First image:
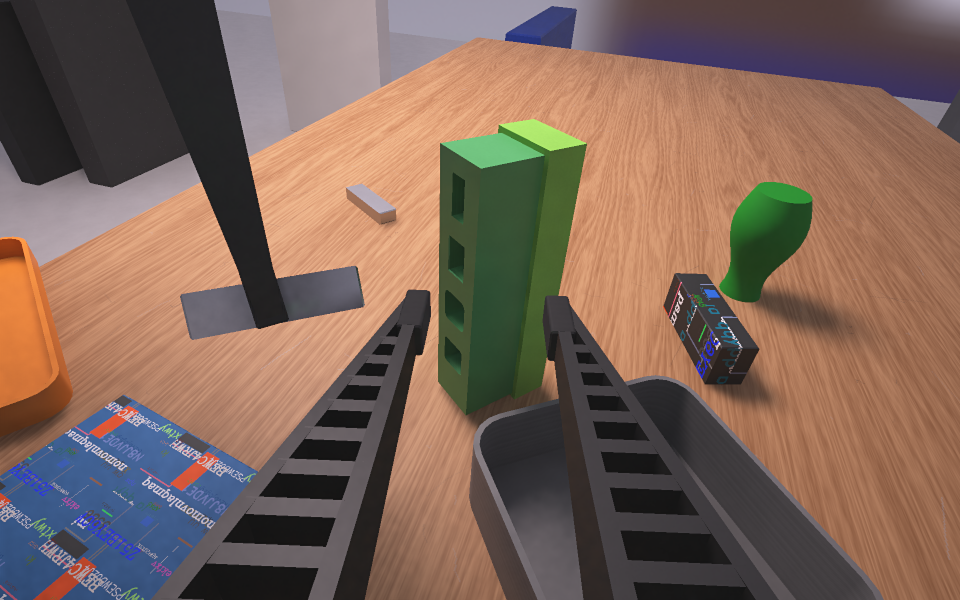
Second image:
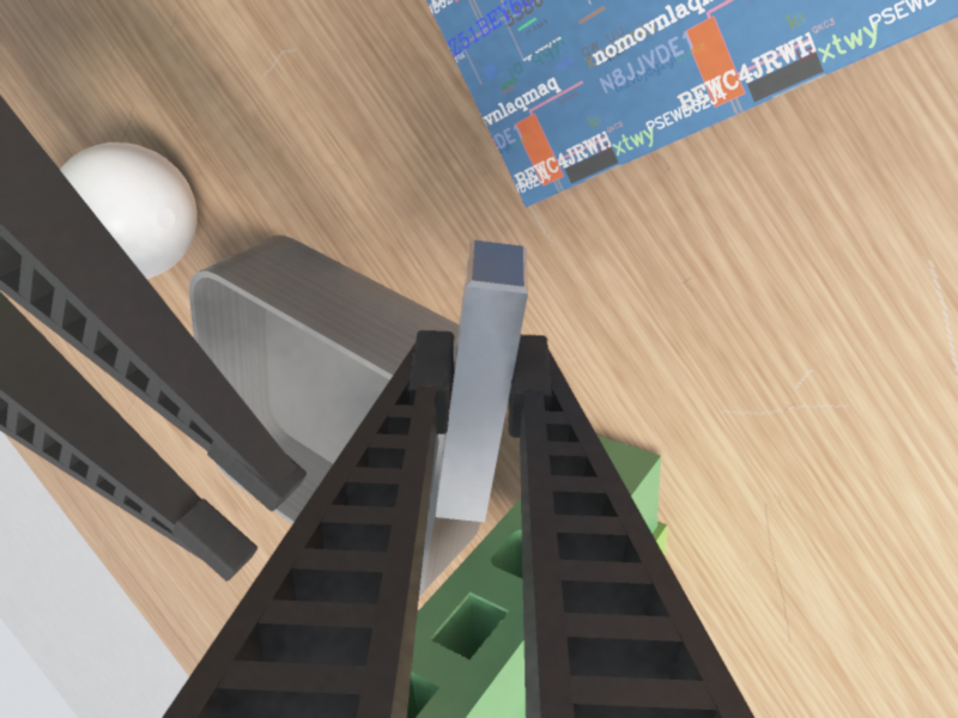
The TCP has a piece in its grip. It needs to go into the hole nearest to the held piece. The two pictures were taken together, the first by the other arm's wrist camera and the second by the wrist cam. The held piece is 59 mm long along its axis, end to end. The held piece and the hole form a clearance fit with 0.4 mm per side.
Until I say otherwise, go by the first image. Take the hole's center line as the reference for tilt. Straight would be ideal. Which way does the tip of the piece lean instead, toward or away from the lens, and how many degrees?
Toward the lens, 10.7°

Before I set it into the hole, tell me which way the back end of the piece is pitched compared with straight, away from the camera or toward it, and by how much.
Away from the camera by 10.7°

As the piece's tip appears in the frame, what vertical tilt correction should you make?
Tip tilted up

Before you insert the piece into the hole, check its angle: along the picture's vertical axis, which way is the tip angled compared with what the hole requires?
Down

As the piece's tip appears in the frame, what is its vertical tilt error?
Tip tilted down

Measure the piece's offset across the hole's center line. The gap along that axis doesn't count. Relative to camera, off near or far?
Far

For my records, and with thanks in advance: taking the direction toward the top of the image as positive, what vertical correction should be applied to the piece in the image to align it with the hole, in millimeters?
-0.9 mm
